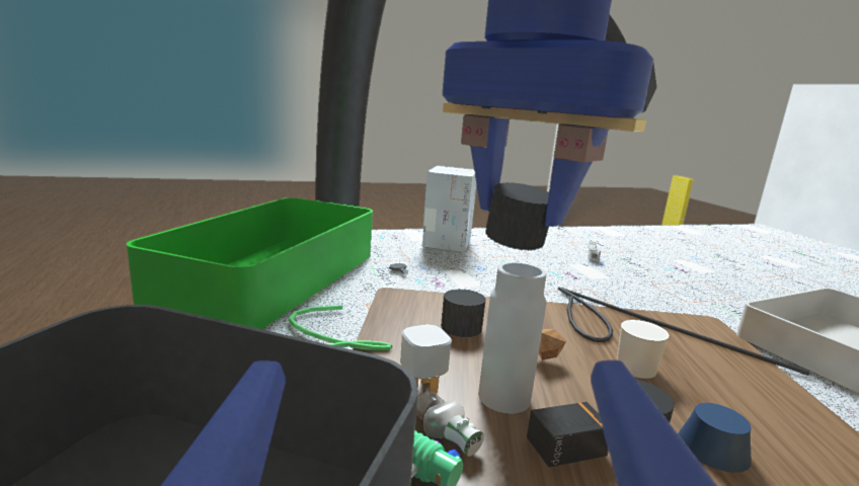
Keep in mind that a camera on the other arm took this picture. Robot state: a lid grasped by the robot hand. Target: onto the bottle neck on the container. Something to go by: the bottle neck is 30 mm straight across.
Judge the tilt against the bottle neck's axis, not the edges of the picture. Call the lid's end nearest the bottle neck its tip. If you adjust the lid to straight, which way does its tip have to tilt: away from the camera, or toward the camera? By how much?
Toward the camera, 6 degrees
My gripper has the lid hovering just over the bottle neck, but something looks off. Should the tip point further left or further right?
Further right.
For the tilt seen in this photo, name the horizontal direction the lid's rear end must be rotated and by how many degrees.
Left, 6°
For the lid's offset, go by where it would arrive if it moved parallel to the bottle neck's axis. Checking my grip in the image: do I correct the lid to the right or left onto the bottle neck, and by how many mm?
Right, 7.1 mm
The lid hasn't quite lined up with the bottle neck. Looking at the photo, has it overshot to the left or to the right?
It has overshot to the left.
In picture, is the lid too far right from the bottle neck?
No
